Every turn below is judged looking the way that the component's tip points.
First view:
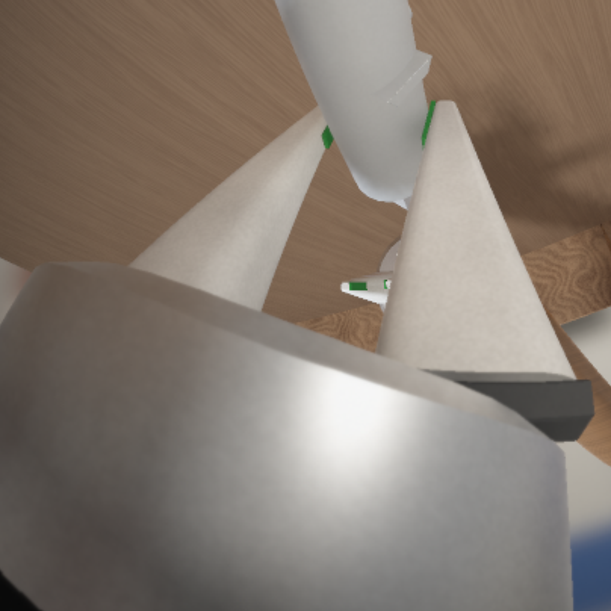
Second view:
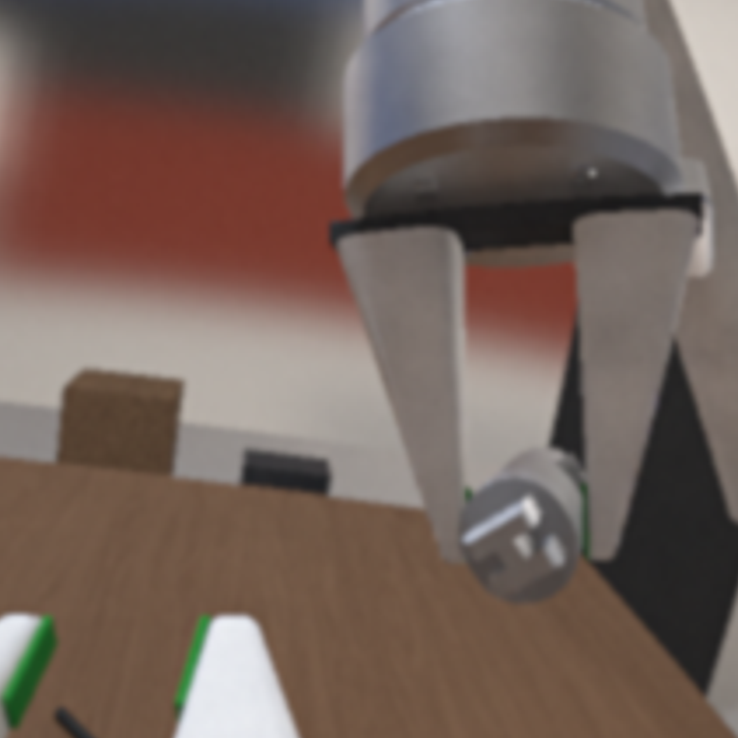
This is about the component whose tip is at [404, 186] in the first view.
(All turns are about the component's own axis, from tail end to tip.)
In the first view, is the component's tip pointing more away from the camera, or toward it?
Away
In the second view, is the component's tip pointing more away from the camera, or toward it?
Toward
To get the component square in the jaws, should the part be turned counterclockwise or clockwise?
Counterclockwise
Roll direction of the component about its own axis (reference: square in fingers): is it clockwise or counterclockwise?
Clockwise
